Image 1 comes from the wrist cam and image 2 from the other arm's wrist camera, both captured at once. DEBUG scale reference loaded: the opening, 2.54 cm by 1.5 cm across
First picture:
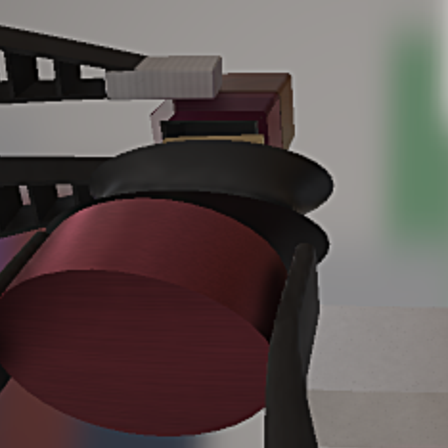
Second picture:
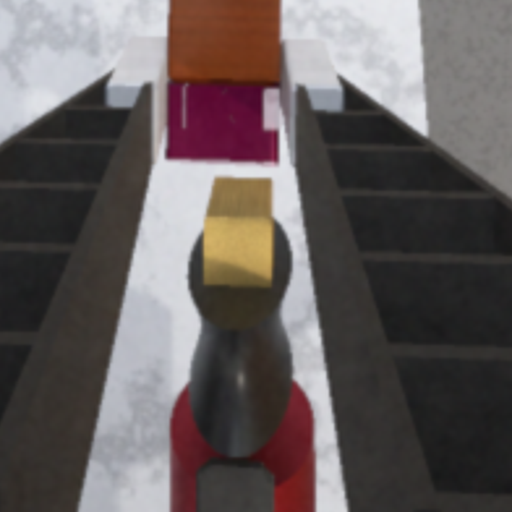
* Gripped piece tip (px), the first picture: (217, 161)
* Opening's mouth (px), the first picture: (210, 150)
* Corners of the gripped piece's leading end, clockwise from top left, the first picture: (169, 137), (261, 134), (266, 185), (176, 186)
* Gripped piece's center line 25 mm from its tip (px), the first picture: (192, 210)
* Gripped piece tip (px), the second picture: (240, 196)
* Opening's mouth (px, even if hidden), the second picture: (226, 144)
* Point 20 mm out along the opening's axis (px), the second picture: (225, 239)
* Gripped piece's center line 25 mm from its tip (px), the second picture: (241, 307)
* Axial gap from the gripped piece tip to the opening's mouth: 0.0126 m
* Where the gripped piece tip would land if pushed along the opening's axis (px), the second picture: (241, 138)
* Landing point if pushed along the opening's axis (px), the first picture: (231, 141)
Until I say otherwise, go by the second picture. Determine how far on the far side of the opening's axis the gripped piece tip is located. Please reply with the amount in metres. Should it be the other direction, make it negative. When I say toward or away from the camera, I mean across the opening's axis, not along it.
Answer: +0.0060
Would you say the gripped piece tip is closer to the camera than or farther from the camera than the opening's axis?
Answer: Farther
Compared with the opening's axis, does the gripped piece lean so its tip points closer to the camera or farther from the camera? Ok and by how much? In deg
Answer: 4.6° closer
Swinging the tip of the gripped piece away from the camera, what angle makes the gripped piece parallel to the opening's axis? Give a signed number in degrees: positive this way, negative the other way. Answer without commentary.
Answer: +4.6
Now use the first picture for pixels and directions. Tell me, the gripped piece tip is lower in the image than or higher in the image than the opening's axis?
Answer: Higher
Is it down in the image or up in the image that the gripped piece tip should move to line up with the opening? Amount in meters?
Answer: 0.0026 m down
